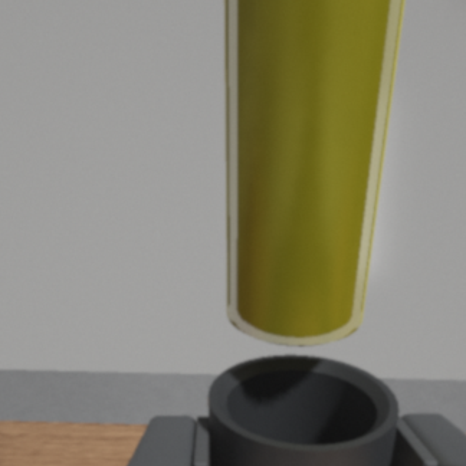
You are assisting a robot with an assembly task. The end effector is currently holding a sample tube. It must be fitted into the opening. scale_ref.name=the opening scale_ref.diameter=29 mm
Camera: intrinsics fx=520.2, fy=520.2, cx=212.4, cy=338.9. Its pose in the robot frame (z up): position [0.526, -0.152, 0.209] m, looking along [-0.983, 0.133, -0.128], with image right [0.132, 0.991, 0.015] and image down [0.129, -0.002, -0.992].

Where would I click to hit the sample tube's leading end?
[293, 316]
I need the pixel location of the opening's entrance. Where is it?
[301, 395]
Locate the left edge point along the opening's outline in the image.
[227, 389]
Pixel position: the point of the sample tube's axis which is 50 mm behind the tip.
[310, 41]
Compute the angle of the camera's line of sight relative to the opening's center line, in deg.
60°
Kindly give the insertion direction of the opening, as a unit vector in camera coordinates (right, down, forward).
[0.01, 0.91, 0.41]
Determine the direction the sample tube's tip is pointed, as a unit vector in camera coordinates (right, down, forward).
[0.02, 0.87, 0.49]
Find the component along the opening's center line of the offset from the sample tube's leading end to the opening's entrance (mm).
11.0 mm
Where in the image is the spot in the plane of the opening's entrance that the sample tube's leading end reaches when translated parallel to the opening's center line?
[290, 363]
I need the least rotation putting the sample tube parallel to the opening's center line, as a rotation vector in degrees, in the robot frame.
[-1, -5, 0]
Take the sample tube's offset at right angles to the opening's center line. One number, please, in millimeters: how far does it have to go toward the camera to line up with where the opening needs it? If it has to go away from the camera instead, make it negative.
+13.5 mm
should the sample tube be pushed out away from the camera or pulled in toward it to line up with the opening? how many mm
pulled in toward the camera, 13.5 mm
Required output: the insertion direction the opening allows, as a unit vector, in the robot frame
[-0.28, 0.06, -0.96]
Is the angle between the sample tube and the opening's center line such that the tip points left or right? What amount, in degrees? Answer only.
0°
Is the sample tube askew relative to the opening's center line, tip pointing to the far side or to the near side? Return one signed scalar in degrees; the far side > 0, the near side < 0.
5
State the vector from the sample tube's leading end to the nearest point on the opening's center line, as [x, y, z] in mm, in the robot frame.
[13.0, -1.6, -3.9]
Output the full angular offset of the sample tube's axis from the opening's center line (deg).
5°
